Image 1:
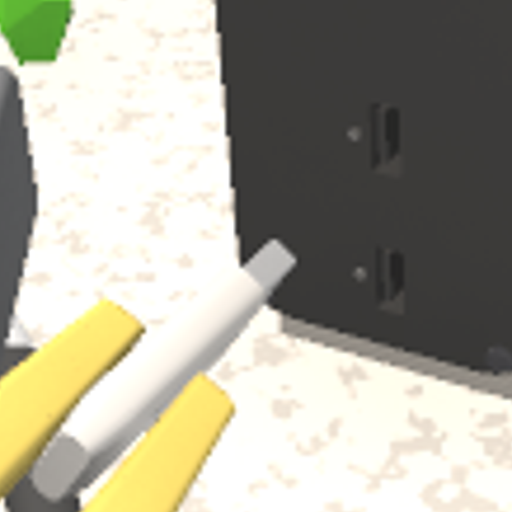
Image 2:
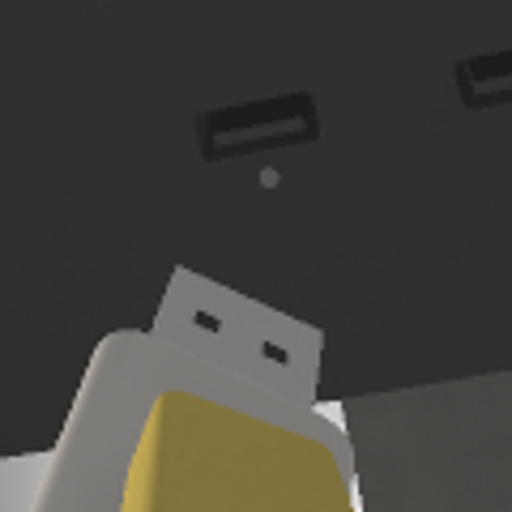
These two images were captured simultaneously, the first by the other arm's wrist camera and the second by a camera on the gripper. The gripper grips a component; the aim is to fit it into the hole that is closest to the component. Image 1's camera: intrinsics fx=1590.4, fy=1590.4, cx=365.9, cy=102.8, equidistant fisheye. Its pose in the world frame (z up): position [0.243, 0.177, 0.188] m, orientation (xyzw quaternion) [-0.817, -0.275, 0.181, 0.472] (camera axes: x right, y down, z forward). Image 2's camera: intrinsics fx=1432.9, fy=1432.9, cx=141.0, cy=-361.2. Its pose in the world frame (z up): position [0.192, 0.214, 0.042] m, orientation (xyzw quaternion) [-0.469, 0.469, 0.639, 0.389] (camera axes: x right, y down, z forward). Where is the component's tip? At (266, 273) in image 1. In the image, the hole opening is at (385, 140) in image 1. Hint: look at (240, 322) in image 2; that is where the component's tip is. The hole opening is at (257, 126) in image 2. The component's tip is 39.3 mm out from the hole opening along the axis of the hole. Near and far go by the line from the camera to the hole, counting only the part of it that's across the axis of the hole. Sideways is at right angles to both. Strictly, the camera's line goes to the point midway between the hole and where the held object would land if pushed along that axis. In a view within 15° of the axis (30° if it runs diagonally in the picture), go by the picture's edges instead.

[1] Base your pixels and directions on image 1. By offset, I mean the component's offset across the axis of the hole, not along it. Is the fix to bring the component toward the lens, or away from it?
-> Away from the lens, 0.8 mm.

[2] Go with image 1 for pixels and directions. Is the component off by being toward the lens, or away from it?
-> Toward the lens, 0.8 mm.

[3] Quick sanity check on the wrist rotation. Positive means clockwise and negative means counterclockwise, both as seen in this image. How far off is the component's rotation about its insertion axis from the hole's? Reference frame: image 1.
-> 34°

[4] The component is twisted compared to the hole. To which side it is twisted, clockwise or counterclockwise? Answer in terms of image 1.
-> Clockwise

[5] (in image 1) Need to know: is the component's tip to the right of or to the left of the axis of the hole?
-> right
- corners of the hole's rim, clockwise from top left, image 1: (369, 102), (399, 108), (401, 178), (371, 171)
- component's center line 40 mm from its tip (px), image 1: (105, 424)
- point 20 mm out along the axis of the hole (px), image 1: (324, 203)
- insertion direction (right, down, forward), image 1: [0.46, -0.45, 0.77]
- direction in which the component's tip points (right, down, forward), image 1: [0.44, -0.38, 0.81]
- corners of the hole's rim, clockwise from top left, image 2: (191, 114), (311, 90), (323, 138), (203, 162)
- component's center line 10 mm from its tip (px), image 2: (222, 399)
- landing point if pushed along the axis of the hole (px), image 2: (254, 115)
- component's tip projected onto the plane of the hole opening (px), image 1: (392, 142)
